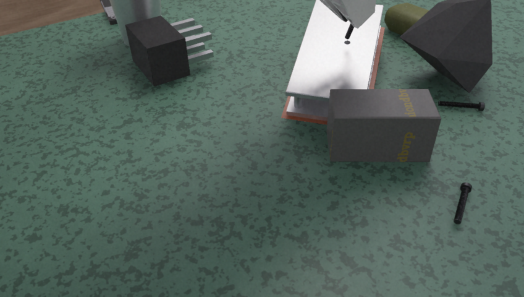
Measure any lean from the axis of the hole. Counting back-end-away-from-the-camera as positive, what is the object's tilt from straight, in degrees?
-10 degrees
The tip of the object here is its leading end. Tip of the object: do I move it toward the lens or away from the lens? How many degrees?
Toward the lens, 10°
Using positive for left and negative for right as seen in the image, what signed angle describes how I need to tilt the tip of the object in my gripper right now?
-13°
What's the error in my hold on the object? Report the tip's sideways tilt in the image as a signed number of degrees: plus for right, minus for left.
-13°
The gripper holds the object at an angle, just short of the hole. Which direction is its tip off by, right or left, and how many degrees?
Left, 13 degrees
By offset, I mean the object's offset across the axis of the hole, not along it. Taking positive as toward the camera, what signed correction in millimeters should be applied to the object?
-2.2 mm
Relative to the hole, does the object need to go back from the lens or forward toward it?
Back from the lens, 2.2 mm.
